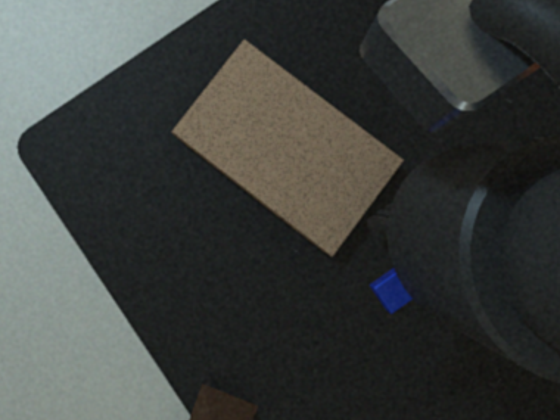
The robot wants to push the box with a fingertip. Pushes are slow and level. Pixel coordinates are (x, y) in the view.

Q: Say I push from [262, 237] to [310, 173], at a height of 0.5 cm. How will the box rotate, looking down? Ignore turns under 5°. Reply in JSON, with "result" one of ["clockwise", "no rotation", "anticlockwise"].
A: {"result": "anticlockwise"}
